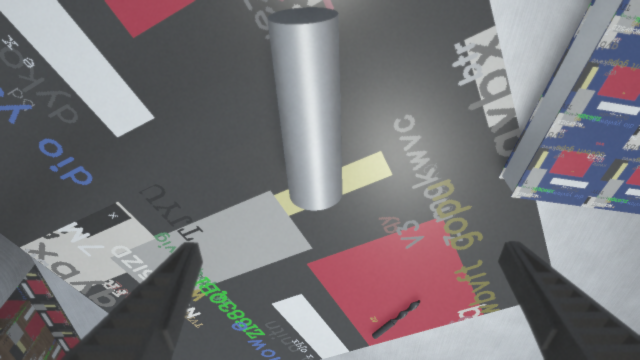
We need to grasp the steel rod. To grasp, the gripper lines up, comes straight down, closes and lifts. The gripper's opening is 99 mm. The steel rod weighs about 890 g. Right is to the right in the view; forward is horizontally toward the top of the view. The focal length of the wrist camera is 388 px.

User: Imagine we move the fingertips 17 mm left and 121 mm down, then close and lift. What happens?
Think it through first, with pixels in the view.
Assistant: Open fingertips: (223, 99) and (393, 99)
Their height above the table: 14 mm
Way in: clear.
The fingers overlap it by 22 mm from their tips.
Width at the pads: 35 mm
Once gripped, the pads press on it head-on.
Weight: about 890 g
Center of mass: (310, 117), 10 mm horizontally from the middle of where it's gripped
The pads can hold that.
Answer: It's held firmly, and lifts cleanly.

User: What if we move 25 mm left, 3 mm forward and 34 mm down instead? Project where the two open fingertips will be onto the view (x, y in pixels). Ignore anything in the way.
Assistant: (158, 182) and (408, 182)

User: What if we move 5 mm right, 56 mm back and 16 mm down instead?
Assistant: (242, 314) and (463, 314)

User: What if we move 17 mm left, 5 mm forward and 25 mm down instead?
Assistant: (169, 193) and (433, 193)

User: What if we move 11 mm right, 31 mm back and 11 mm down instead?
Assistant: (249, 285) and (497, 285)

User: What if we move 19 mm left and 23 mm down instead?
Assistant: (166, 206) and (427, 206)

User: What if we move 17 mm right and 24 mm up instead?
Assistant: (242, 315) and (596, 314)

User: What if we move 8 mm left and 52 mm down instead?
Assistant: (211, 164) and (437, 164)
